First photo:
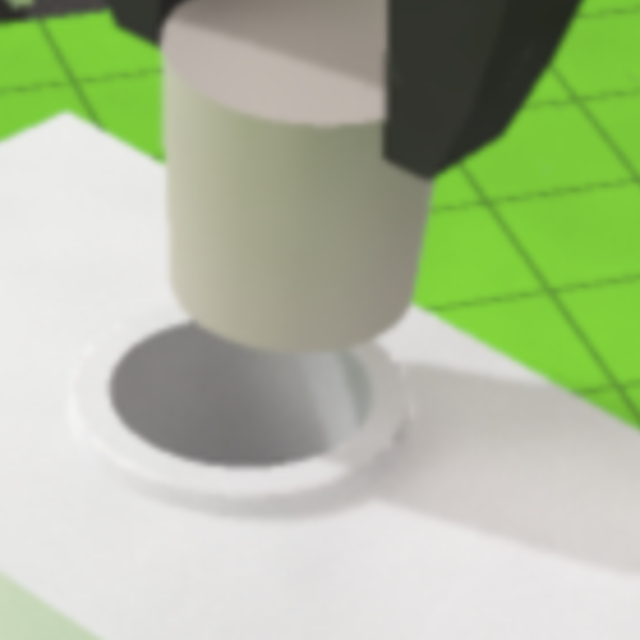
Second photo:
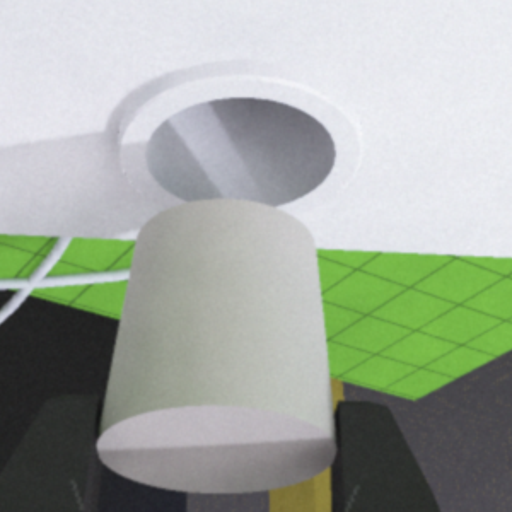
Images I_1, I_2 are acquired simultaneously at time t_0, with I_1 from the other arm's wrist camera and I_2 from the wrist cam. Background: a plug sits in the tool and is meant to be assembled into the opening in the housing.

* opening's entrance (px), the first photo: (241, 390)
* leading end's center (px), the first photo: (291, 281)
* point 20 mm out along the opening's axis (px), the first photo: (247, 216)
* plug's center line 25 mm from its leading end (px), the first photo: (308, 55)
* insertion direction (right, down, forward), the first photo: [-0.05, 0.78, 0.62]
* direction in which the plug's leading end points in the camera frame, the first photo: [-0.08, 0.77, 0.64]
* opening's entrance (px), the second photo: (241, 158)
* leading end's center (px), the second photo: (225, 249)
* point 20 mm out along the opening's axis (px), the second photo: (241, 292)
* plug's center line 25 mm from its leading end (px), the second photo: (217, 445)
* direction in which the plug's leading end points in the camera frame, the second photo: [0.00, -0.73, 0.69]
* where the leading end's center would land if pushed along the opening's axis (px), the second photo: (226, 178)
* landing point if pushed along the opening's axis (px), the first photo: (287, 377)

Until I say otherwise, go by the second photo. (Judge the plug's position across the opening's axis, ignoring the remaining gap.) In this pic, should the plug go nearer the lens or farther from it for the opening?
Nearer

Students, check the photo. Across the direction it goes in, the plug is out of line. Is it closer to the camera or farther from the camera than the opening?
Farther

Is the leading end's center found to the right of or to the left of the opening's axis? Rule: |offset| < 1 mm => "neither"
left

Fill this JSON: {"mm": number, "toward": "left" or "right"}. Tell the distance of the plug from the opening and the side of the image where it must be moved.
{"mm": 2, "toward": "right"}

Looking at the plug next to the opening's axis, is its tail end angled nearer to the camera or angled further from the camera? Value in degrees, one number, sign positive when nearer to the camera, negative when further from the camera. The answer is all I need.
0

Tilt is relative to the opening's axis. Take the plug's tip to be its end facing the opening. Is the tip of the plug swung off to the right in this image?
Yes.

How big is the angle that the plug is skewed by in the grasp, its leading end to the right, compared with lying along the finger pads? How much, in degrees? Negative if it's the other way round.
0

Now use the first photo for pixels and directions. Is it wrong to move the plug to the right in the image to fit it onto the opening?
Yes

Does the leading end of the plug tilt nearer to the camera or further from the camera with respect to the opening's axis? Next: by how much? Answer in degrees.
further, 1°

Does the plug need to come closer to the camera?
Yes.

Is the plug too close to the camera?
No.
